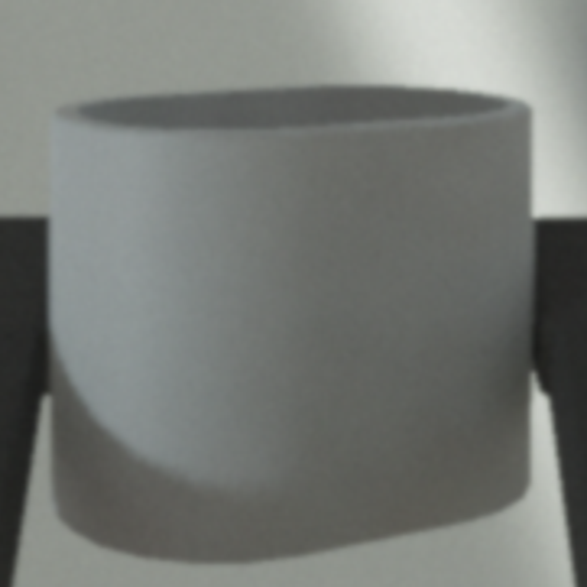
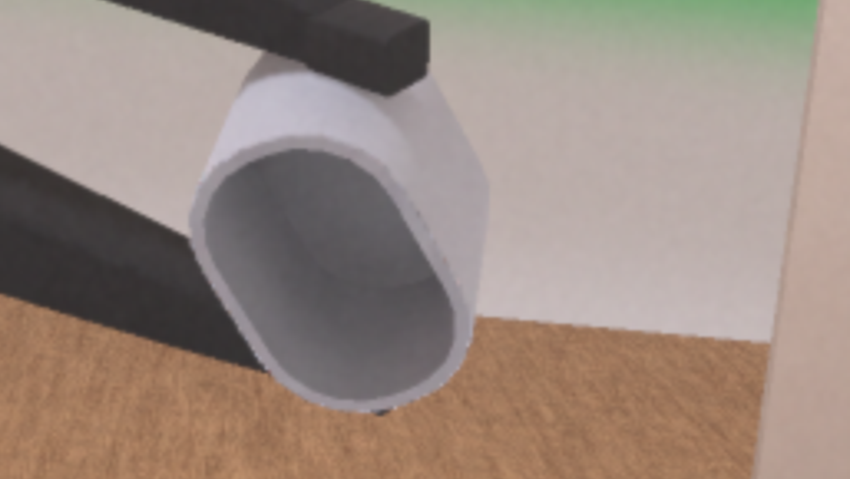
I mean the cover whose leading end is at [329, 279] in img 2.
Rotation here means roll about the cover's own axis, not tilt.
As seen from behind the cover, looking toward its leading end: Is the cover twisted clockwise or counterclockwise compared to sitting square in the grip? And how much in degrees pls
29° clockwise
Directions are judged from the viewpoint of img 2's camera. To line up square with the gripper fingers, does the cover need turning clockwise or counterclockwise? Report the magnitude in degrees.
29° clockwise
